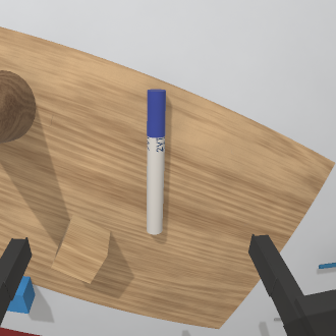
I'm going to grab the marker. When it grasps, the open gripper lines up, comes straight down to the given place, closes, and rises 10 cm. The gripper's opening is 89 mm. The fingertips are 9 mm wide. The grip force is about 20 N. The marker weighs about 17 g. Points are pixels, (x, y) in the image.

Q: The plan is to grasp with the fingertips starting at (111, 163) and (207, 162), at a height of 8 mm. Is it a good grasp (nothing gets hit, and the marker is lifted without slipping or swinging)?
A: Yes.
